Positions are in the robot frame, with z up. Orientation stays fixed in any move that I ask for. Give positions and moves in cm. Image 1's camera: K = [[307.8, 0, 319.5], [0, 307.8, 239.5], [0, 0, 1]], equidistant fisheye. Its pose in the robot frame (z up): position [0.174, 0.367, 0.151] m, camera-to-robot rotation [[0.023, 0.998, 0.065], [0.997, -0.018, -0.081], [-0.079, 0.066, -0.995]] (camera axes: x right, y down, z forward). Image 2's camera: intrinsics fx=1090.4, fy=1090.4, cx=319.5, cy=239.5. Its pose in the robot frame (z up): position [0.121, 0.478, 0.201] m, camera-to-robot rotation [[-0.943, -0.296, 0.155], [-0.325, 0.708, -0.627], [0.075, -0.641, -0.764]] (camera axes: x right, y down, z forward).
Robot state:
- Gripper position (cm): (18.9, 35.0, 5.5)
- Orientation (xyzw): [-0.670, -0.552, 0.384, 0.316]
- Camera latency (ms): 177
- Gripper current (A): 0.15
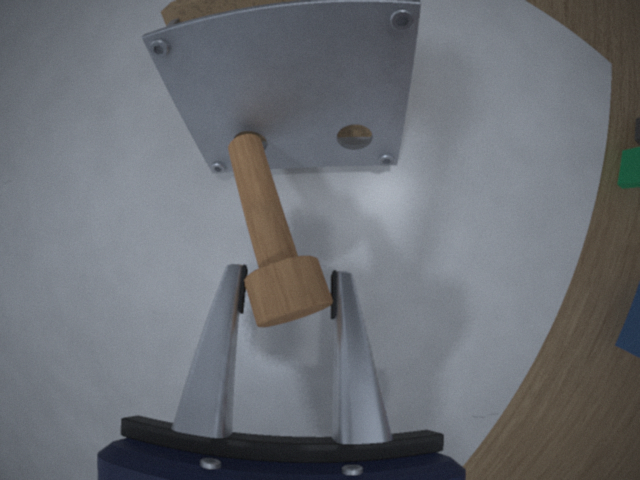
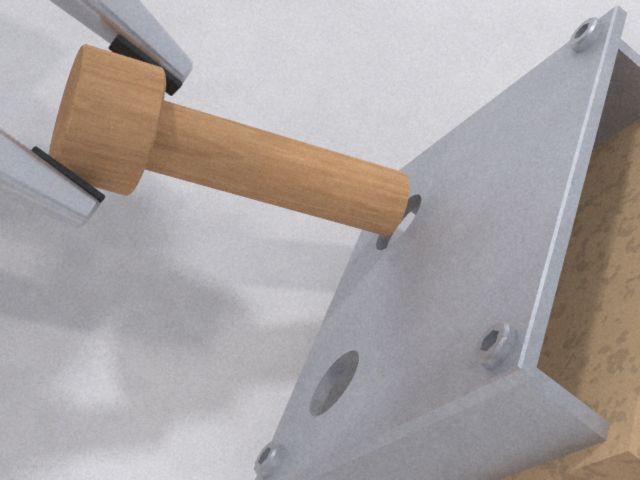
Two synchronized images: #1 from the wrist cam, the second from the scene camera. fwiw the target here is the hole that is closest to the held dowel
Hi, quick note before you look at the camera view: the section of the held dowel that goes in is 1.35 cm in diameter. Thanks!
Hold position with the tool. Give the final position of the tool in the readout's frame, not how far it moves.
(18.9, 35.0, 5.5)
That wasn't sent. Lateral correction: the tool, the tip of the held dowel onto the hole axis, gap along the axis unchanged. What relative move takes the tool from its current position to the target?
(0.1, 0.1, -0.2)
